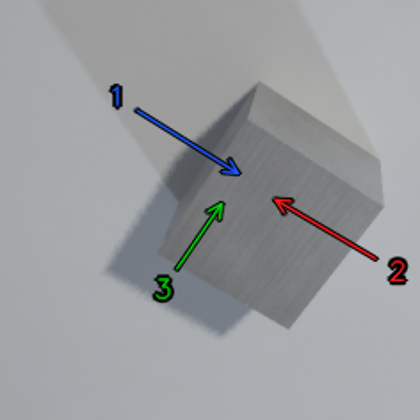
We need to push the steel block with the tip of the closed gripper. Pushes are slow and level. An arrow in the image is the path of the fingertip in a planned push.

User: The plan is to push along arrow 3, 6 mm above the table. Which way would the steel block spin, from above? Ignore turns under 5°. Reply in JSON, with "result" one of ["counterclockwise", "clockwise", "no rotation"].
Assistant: {"result": "clockwise"}
